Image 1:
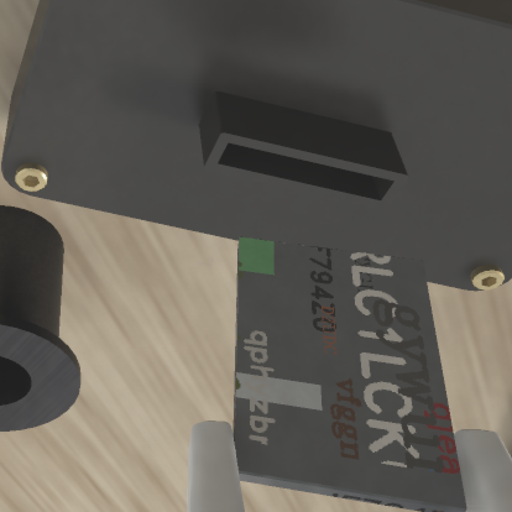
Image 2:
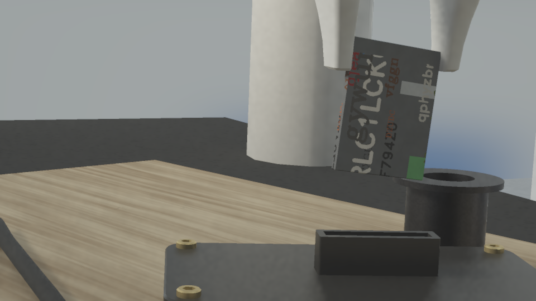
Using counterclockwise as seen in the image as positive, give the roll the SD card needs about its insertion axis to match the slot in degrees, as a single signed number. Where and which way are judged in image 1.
-15
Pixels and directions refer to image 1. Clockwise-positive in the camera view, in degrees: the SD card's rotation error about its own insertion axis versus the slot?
-15°
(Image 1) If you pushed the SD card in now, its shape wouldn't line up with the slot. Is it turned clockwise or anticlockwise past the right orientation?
It's turned anticlockwise past it.
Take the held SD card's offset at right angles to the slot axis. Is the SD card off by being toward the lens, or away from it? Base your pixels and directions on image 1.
Away from the lens, 1 mm.
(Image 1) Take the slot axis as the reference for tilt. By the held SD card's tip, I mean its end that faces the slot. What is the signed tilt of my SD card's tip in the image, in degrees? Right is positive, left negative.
8°
